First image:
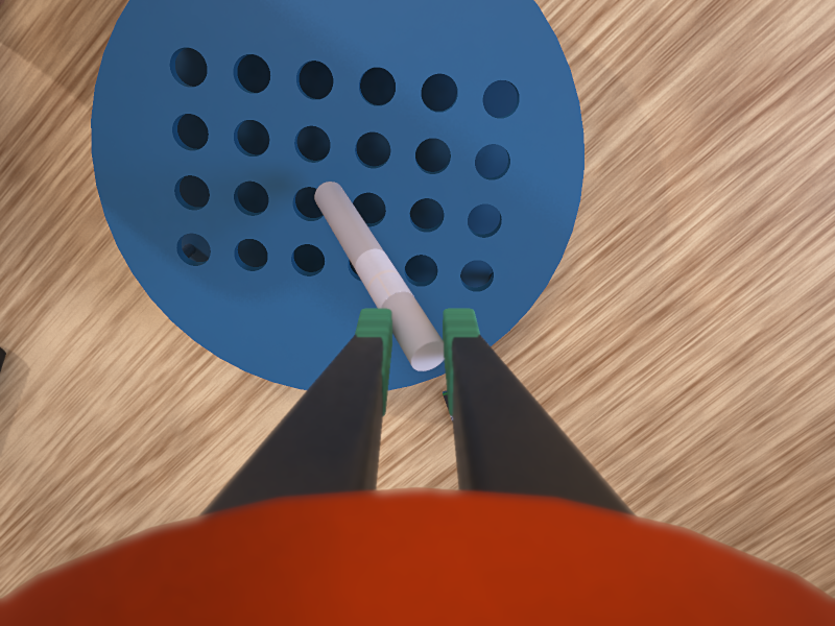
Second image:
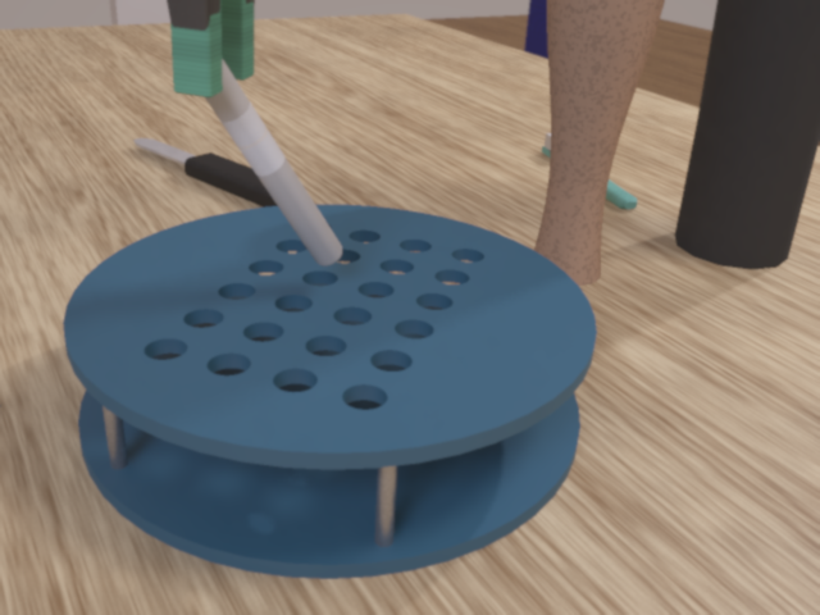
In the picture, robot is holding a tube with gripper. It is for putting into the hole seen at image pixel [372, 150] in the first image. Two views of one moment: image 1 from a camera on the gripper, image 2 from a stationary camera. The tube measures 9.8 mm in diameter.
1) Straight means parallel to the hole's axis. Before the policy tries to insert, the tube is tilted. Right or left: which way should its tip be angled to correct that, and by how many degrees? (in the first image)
Right, 23.7 degrees
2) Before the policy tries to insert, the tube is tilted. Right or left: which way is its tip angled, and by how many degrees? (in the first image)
Left, 23.7 degrees
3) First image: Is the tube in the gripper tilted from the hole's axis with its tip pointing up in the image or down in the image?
up
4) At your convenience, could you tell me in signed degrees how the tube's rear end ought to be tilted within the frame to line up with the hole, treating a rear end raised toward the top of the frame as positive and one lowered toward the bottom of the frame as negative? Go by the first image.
+19.8°
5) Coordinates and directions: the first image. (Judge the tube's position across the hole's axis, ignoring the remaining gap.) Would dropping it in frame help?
No
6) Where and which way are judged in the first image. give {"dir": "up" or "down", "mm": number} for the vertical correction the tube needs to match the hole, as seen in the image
{"dir": "up", "mm": 12}
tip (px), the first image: (328, 193)
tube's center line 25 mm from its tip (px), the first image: (353, 234)
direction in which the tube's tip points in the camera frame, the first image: [-0.40, -0.62, 0.67]
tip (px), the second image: (330, 255)
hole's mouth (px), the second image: (352, 315)
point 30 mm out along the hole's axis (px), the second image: (354, 227)
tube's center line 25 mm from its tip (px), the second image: (293, 200)
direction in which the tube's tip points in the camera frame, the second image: [0.38, 0.63, 0.67]
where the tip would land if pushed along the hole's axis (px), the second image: (329, 291)
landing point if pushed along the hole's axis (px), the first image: (332, 186)
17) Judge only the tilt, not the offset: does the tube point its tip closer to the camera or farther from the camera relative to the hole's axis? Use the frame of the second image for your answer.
farther
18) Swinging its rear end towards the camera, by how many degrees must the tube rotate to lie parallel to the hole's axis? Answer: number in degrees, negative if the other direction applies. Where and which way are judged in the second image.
-18.5
